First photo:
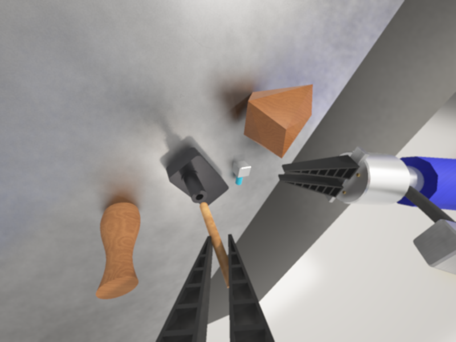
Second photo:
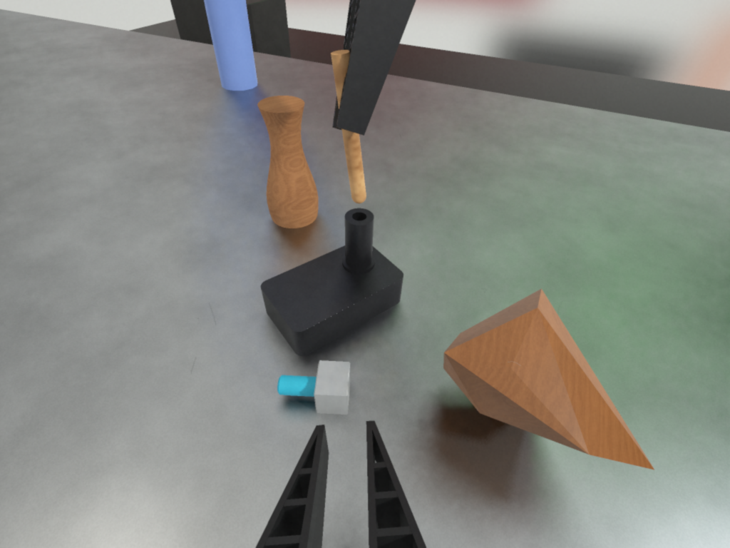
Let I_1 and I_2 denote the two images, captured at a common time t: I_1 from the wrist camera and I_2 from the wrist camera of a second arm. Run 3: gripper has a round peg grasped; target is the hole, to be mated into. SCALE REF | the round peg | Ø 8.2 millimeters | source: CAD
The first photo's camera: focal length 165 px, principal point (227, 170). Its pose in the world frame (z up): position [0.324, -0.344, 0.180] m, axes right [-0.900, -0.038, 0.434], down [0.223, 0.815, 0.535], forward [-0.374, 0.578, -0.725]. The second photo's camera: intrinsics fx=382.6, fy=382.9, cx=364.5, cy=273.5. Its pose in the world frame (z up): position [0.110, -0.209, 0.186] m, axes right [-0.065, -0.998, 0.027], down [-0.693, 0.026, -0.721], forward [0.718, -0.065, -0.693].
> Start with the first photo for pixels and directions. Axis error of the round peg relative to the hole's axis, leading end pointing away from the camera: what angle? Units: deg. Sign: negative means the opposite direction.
-6.5
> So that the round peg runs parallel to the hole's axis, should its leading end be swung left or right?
Left
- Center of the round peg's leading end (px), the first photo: (202, 203)
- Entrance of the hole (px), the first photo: (199, 197)
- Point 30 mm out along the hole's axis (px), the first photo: (209, 218)
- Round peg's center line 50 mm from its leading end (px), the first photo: (220, 251)
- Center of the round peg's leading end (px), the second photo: (359, 202)
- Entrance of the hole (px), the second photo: (359, 216)
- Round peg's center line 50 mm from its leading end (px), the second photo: (347, 111)
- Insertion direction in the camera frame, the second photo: [-0.03, 0.72, 0.69]
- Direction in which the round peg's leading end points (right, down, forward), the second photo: [0.10, 0.74, 0.66]
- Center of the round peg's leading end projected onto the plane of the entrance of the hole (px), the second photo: (359, 216)
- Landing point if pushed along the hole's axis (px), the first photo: (199, 197)
